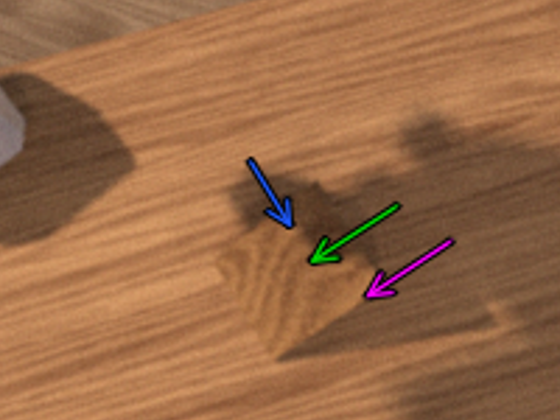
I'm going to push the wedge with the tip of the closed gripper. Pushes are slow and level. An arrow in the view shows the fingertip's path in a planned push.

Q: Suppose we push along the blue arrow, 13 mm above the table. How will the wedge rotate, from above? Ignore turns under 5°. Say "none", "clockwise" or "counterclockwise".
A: none
